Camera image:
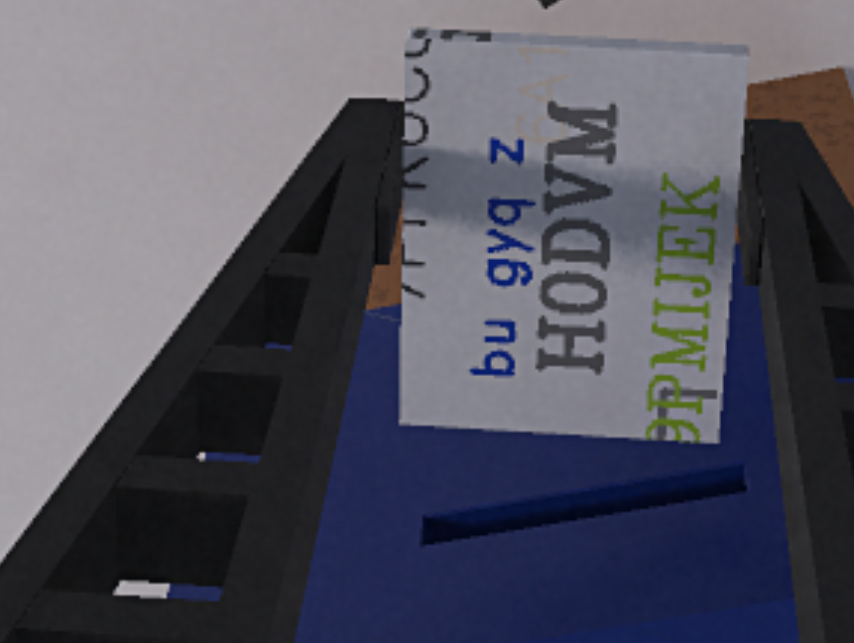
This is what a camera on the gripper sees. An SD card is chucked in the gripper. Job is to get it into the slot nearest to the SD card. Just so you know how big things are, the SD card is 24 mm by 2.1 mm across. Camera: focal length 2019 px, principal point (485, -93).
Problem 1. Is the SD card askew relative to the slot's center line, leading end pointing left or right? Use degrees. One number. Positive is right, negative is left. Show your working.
Leading end at (558, 427)
30 mm back along its center line: (575, 67)
If it were straight, that would be at (469, 74)
The difference has a component of 105.1 px right
At about 14.14 px/mm, that's 105.1 / 14.14 = 7.4 mm
Its tail end leans asin(7.4 / 30) = 14° that way, so its leading end points left
Answer: -14
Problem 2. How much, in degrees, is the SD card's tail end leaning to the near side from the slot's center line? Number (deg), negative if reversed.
2
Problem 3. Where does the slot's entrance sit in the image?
(582, 503)
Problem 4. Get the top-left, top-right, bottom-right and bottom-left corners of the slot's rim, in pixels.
(425, 515), (742, 462), (746, 490), (422, 544)
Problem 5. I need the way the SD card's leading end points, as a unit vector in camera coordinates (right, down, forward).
[-0.03, 0.94, 0.35]
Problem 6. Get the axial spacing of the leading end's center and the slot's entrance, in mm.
8.0
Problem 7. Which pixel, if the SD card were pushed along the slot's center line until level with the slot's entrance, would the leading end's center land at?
(580, 513)
